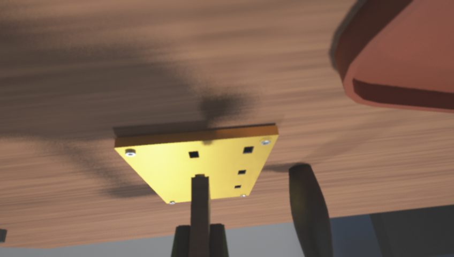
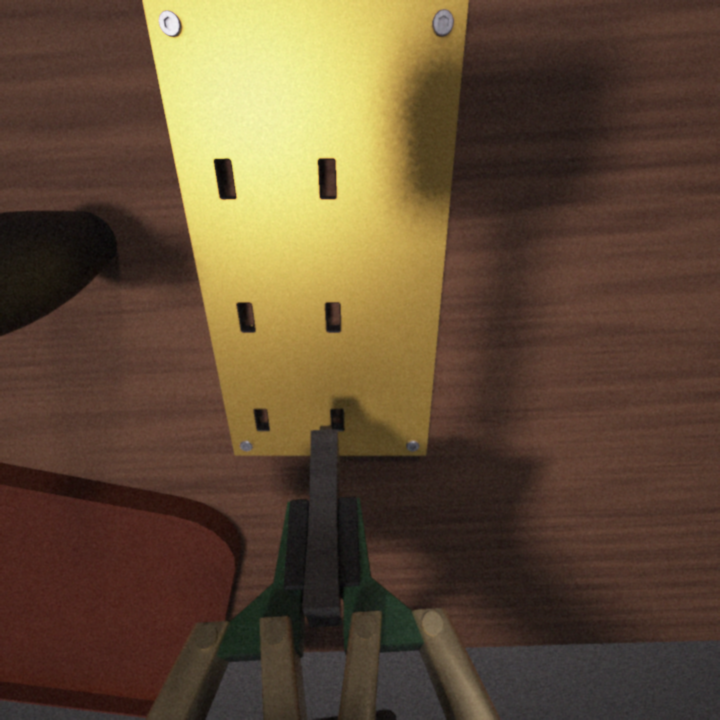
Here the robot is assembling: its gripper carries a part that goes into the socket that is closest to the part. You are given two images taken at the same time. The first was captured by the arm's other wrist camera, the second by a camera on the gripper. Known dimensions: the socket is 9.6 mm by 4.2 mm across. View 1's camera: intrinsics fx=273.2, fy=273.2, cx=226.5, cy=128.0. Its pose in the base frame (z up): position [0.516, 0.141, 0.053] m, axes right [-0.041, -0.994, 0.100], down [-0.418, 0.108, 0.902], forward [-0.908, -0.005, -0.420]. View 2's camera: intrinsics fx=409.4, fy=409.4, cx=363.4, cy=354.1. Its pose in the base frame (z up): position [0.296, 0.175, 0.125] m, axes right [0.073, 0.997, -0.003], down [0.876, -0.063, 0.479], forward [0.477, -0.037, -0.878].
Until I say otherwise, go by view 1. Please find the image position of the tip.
(201, 178)
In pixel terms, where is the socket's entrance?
(193, 154)
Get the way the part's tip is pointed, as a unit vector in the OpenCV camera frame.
[-0.05, -0.73, 0.68]
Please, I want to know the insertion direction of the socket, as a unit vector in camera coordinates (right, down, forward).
[-0.10, -0.90, 0.42]
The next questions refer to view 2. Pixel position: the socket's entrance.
(337, 420)
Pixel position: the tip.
(326, 432)
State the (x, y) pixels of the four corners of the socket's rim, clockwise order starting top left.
(331, 409), (342, 409), (343, 430), (332, 430)
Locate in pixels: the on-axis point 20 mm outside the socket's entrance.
(333, 458)
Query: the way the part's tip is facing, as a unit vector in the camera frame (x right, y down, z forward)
[-0.05, -0.73, 0.68]
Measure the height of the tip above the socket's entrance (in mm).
11.4 mm
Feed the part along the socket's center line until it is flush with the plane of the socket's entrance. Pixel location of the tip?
(328, 411)
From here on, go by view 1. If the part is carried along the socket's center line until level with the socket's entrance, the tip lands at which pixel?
(200, 156)
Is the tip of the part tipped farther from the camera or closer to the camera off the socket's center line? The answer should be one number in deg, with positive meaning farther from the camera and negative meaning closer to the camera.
+18
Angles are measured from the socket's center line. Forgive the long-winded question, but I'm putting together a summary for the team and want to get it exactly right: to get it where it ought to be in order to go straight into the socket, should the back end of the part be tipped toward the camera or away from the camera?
Away
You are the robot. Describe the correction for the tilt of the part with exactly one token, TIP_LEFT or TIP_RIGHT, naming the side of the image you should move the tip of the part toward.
TIP_LEFT
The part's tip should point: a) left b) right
a
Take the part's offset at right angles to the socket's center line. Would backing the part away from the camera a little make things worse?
Yes
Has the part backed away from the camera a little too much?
Yes
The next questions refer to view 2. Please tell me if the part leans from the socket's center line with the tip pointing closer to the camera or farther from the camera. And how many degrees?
closer, 18 degrees
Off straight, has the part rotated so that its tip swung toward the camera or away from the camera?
Toward the camera
